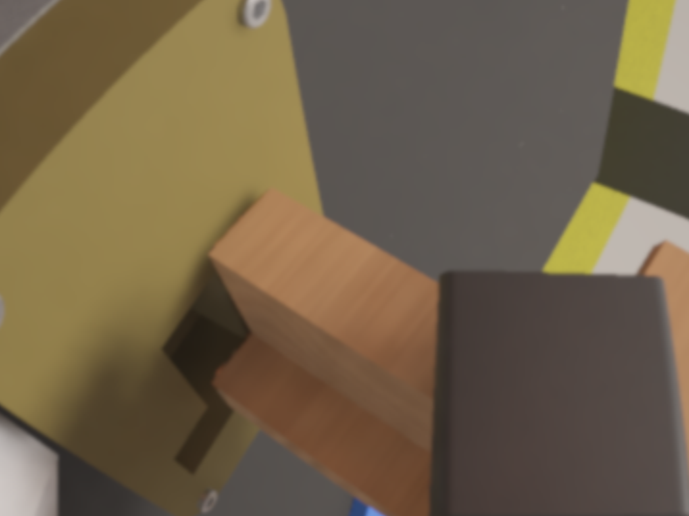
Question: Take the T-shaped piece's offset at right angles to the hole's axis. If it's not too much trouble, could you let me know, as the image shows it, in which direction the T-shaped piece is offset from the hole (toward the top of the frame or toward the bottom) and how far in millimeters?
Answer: Toward the top of the frame, 13.4 mm
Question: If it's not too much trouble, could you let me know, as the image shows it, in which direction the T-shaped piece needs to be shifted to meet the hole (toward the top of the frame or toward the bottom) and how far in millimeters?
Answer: Toward the bottom of the frame, 13.4 mm
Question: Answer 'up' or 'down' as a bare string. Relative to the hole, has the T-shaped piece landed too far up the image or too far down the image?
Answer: up
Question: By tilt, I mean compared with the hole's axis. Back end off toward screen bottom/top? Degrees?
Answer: Toward screen bottom, 5°
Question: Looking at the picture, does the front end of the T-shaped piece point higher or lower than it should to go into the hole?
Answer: higher
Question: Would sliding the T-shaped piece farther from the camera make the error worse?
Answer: No
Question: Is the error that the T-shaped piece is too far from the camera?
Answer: No
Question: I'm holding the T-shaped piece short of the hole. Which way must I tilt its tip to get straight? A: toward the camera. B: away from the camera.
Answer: A
